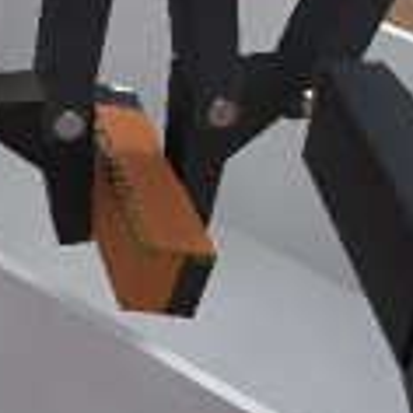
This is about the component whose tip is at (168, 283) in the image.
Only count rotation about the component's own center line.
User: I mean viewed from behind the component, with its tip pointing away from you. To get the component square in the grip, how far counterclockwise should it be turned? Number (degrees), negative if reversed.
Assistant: -14.1
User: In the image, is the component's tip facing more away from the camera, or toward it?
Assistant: toward
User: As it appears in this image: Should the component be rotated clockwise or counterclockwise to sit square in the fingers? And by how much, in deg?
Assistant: 14.1° counterclockwise
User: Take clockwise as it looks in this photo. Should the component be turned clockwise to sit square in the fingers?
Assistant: no
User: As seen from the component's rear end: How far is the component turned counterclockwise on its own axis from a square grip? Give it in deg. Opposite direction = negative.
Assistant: 14.1
